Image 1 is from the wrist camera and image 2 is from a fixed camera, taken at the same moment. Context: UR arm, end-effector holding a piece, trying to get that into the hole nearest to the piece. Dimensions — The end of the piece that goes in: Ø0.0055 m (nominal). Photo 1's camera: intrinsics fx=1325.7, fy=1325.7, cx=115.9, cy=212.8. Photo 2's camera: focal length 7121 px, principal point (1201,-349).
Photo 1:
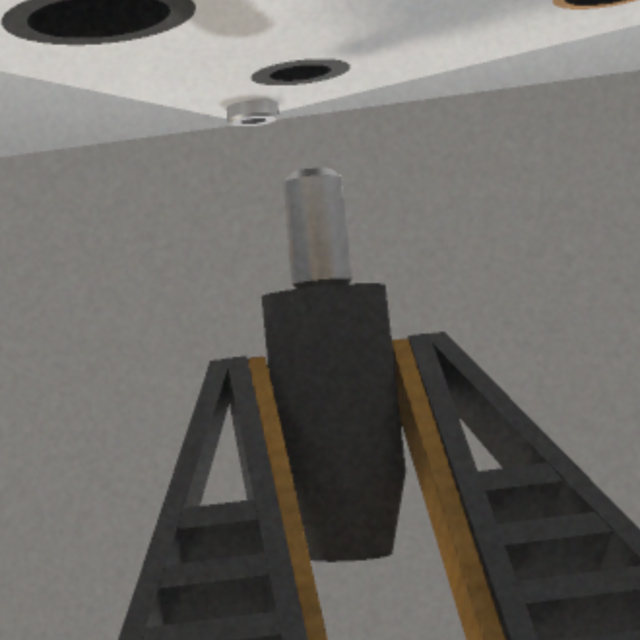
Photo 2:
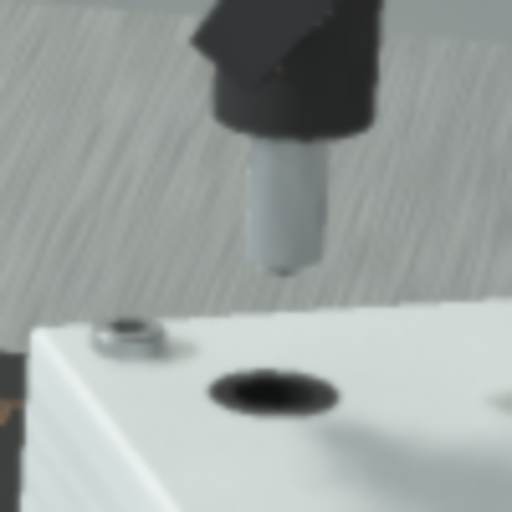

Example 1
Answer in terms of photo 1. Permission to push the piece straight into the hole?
Yes. It's lined up and straight, so push it straight in.
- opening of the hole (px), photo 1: (300,72)
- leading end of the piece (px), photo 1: (310,172)
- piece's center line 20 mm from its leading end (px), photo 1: (333,391)
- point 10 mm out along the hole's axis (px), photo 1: (311,178)
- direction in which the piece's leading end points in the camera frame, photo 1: [-0.08, -0.99, 0.15]
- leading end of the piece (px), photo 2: (283,266)
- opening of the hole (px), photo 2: (273,394)
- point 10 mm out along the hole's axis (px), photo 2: (282,258)
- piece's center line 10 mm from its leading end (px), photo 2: (292,129)
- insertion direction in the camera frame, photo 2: [-0.09, 0.96, 0.25]
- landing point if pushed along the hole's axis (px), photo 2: (275,394)
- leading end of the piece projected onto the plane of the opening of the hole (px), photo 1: (300,72)
